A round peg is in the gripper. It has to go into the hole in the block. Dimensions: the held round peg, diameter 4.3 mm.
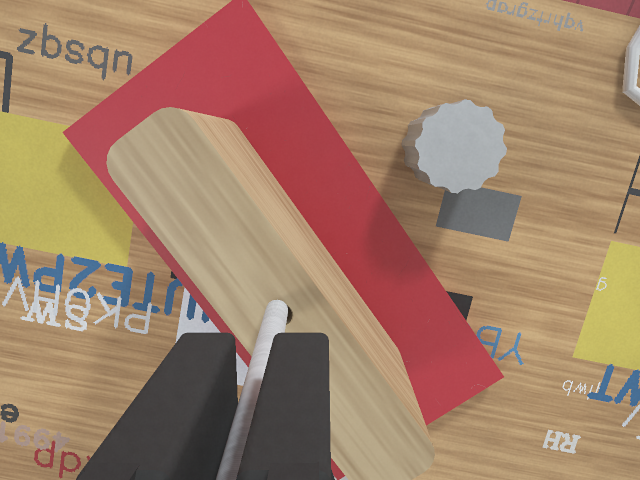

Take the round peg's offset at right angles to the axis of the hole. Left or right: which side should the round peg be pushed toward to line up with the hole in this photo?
right

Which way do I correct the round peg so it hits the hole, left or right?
right

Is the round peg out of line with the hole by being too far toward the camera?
Yes

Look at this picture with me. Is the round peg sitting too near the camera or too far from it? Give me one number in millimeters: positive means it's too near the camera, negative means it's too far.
+0.9 mm

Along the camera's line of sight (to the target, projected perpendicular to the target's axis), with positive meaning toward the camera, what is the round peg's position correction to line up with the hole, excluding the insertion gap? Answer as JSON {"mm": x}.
{"mm": -0.9}
